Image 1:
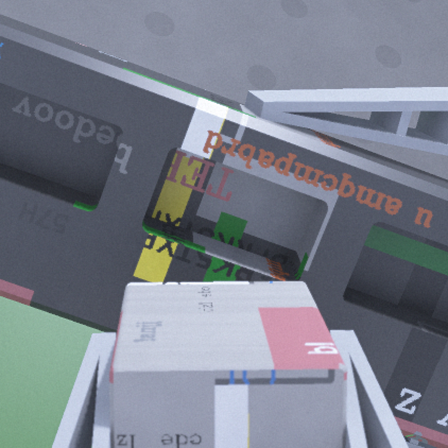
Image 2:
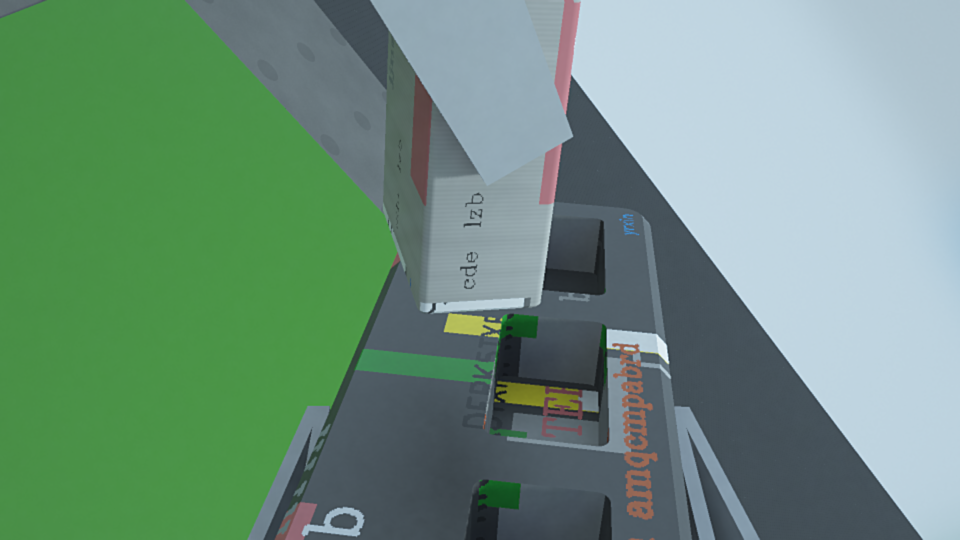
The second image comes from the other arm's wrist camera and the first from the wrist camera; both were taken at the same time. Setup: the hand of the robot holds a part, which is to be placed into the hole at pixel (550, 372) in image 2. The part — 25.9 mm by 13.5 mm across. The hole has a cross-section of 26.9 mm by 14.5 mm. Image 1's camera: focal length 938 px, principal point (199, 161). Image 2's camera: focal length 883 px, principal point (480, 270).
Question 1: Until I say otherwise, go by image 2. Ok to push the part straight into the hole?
No. Swing the part's back end 2 deg left, pivoting on its leading end. Twist it 21 deg clockwise, as seen from its back end. Shift the part 0.013 m right. Then guide it straight in.

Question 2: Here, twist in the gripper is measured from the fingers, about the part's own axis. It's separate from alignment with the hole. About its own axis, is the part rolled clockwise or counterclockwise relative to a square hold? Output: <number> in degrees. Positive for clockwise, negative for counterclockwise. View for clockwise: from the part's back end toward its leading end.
0
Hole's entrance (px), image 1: (235, 216)
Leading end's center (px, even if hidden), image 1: (216, 326)
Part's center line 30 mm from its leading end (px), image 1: (227, 413)
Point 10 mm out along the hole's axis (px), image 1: (238, 232)
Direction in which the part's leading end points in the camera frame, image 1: [-0.02, -0.15, 0.99]
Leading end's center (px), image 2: (454, 255)
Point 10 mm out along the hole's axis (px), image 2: (557, 305)
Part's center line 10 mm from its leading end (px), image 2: (460, 176)
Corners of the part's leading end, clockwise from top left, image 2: (385, 211), (480, 208), (536, 306), (422, 313)
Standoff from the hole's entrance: 0.016 m
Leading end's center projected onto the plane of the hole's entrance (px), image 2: (450, 367)
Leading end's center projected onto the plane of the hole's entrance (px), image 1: (213, 290)

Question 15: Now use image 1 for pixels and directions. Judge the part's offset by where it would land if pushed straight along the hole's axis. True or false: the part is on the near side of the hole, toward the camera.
False

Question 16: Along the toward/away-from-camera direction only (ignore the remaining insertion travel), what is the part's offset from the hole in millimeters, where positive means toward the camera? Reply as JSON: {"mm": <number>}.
{"mm": -12}

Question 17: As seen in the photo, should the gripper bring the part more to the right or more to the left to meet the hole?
It should bring it more to the right.

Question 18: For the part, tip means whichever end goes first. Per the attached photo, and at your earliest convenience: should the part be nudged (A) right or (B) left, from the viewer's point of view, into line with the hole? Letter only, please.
A
